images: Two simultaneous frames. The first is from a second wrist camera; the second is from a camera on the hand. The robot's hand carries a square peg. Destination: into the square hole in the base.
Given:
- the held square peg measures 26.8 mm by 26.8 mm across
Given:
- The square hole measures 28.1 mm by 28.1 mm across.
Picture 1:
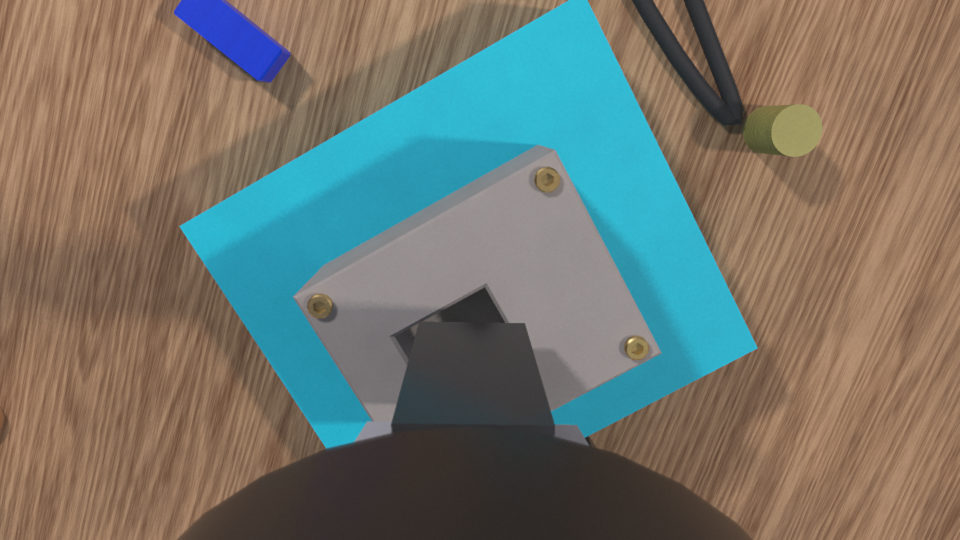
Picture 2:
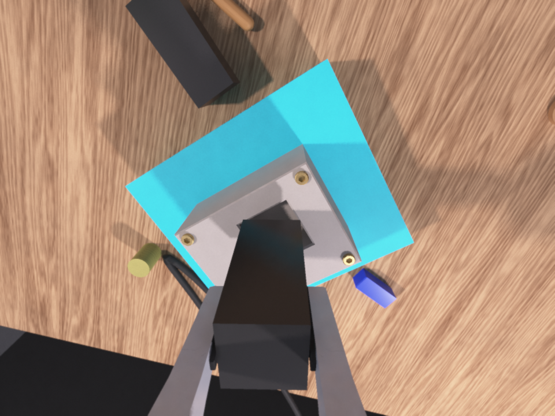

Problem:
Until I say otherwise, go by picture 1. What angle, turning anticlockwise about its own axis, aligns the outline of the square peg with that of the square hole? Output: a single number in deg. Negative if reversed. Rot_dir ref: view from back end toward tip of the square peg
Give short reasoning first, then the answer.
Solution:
Across its tip, its midline runs from (418,372) to (523,373)
Matched to the square hole, that would run from (425,397) to (516,348)
So it's rolled about 30° clockwise
Final answer: +30

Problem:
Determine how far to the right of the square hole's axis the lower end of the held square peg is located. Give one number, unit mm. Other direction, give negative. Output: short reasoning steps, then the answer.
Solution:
Tip at (471,372), square hole at (464,356)
Gap along the axis ≈ 11.1 mm
Pushed straight in, it lands at (470,358)
Its miss has a component of 5.7 px to the right
Scale that way ≈ 3.67 px/mm
Offset = 5.7 / 3.67 = 1.6 mm
Final answer: +1.6
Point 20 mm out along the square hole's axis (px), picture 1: (465,383)
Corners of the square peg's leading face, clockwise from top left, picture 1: (419,321), (524,323), (521,422), (418,421)
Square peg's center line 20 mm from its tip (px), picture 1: (471,401)
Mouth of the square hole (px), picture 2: (276,234)
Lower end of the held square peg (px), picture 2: (271,244)
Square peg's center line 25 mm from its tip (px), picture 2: (269,276)
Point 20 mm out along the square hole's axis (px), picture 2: (274,255)
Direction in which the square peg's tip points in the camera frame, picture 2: [0.03, -0.41, 0.91]
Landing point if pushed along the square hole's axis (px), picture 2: (273,233)

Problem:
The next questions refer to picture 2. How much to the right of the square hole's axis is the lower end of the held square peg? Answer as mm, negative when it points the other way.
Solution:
-1.6

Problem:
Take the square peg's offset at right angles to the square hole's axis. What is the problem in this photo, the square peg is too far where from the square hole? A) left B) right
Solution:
A
